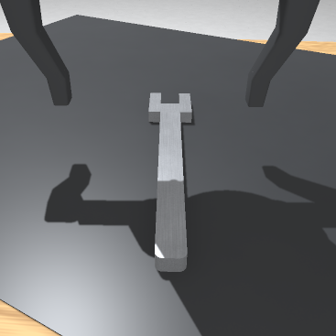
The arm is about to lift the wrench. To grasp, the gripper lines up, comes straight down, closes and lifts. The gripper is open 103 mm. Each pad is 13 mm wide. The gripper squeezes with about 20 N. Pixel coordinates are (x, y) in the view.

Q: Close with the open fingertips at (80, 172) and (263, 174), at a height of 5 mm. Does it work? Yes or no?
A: Yes
